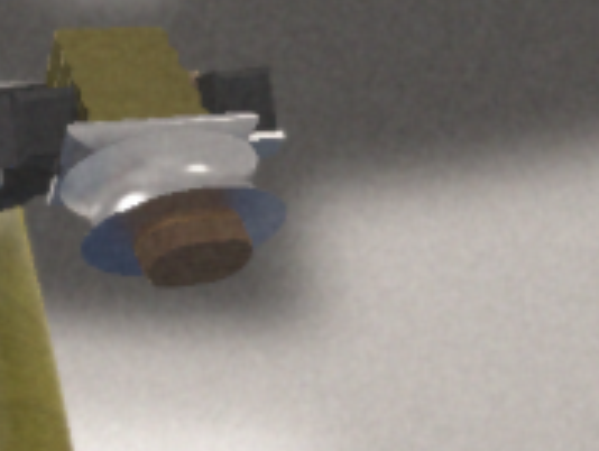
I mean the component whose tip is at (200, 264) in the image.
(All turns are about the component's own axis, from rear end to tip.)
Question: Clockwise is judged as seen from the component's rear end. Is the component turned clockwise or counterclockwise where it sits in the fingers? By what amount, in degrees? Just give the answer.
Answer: 3.7° counterclockwise

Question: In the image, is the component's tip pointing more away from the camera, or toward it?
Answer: toward
